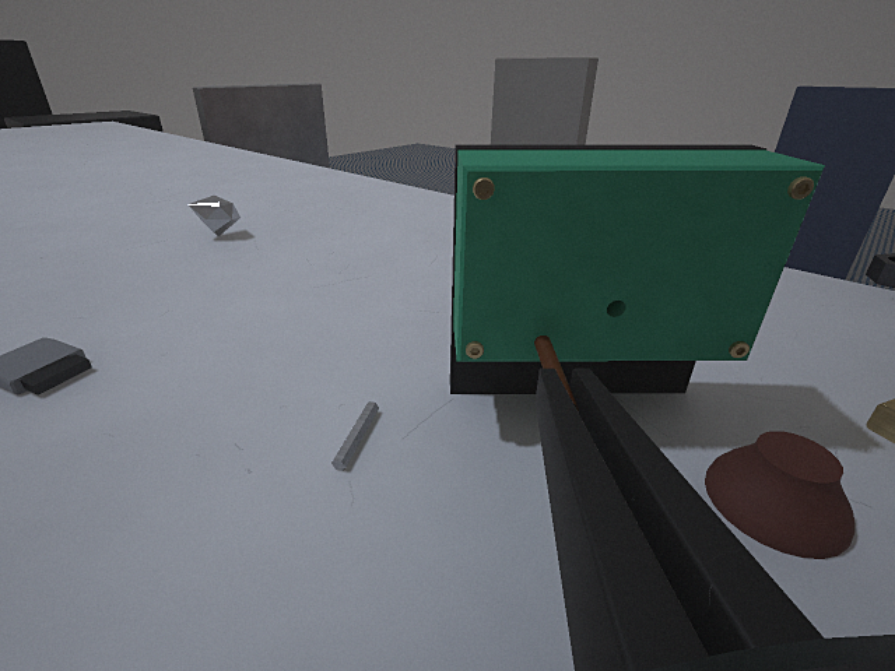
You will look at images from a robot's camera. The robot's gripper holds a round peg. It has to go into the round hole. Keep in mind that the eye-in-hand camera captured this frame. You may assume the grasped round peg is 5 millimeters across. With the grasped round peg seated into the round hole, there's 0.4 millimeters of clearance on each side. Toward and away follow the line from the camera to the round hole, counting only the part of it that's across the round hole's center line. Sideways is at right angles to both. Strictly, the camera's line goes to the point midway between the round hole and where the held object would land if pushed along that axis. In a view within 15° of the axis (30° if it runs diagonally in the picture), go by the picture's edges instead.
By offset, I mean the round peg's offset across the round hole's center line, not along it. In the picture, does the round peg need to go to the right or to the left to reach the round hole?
It needs to go to the right.
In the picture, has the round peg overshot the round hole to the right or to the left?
It has overshot to the left.
